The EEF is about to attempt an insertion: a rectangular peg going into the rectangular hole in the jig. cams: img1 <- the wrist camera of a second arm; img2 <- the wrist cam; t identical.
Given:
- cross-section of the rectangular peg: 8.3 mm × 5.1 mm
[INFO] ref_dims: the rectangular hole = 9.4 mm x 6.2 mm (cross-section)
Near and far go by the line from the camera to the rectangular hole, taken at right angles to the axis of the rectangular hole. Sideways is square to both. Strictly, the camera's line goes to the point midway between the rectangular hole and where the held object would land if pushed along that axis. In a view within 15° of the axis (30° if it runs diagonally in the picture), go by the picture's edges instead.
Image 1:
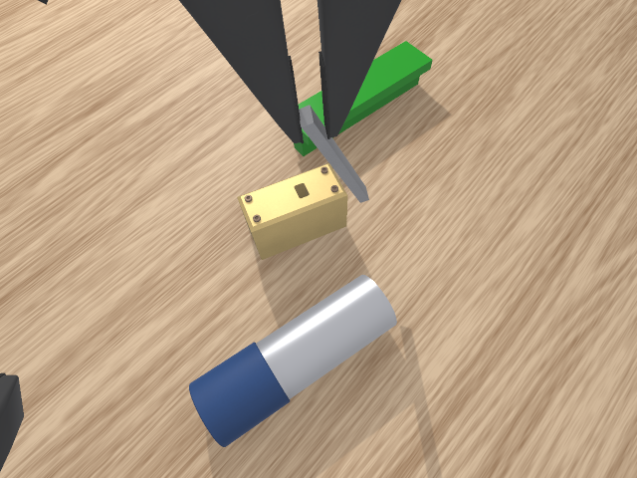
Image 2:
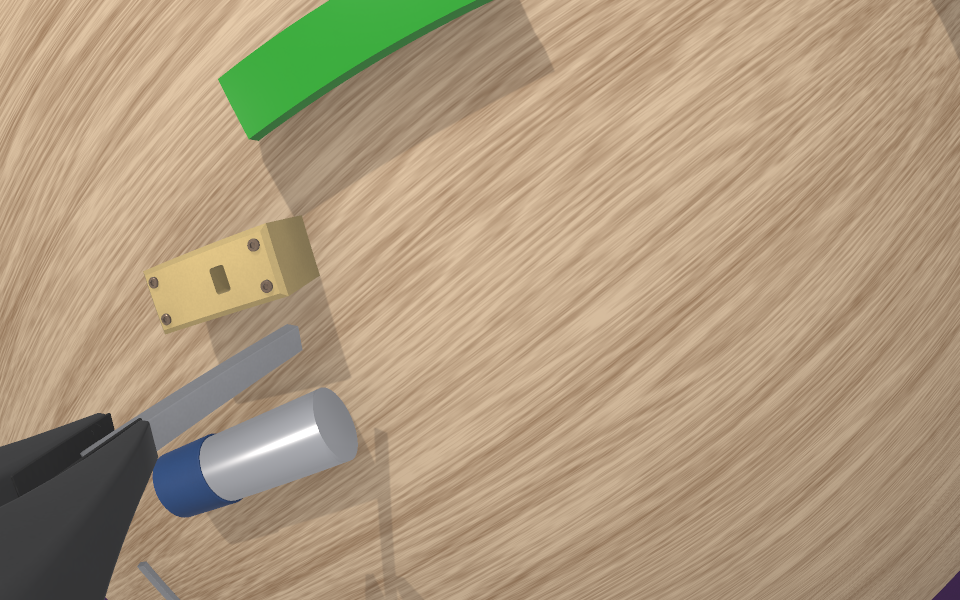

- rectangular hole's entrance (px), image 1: (301, 190)
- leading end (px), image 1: (363, 194)
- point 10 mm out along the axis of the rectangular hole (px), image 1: (300, 179)
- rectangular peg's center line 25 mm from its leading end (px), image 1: (347, 174)
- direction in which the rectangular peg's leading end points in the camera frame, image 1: [0.38, 0.29, 0.88]
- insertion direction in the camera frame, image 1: [0.04, 0.48, 0.88]
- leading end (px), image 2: (294, 337)
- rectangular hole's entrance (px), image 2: (219, 279)
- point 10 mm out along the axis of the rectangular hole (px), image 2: (205, 286)
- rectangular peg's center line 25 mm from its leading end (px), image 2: (237, 373)
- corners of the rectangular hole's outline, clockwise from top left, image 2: (208, 269), (222, 264), (231, 290), (217, 295)
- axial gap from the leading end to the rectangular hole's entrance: 11.2 mm
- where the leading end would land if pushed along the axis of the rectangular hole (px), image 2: (306, 326)
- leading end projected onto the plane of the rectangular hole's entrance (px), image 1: (361, 206)
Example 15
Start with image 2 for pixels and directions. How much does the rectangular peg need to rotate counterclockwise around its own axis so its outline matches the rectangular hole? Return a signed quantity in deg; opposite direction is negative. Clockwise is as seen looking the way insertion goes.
+15
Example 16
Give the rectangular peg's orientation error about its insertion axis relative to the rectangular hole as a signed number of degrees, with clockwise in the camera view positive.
15°
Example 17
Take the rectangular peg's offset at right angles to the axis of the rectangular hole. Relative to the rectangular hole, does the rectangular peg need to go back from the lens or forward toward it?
Back from the lens, 20.0 mm.
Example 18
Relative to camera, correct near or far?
Far
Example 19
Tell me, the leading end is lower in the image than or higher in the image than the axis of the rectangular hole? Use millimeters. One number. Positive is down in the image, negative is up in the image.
+28.6
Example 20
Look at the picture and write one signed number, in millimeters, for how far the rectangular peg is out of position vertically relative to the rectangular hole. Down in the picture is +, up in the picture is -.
+28.6 mm
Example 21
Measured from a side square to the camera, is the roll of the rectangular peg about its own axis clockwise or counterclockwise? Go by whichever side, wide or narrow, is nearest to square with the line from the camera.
clockwise
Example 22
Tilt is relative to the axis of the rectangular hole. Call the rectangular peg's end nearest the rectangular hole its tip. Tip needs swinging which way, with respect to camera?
Away from the camera.
